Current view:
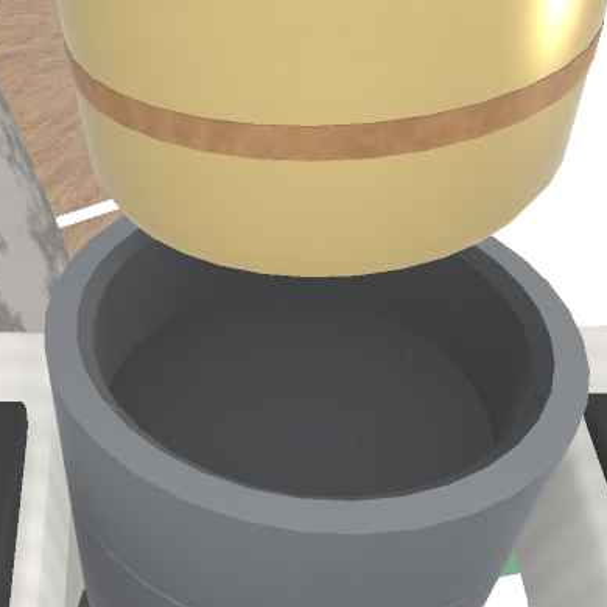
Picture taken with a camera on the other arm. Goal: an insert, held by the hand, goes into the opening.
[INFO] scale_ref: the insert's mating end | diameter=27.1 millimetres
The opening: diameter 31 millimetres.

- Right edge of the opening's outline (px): (536,341)
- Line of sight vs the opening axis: 52°
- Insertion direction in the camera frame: [-0.02, 0.72, 0.69]
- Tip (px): (317,142)
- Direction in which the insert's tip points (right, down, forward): [0.08, 0.70, 0.71]
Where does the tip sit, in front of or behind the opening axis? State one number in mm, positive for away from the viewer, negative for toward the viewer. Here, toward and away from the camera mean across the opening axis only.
1
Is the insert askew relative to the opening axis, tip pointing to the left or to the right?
Right
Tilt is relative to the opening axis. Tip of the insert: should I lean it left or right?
Left.
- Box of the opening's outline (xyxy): [91, 198, 538, 484]
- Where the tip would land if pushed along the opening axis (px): (295,305)
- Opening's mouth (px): (310,312)
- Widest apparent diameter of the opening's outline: 448 px
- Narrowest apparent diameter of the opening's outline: 283 px
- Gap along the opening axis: 13 mm
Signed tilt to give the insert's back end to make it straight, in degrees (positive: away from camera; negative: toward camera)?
+3°
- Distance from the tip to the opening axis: 1 mm
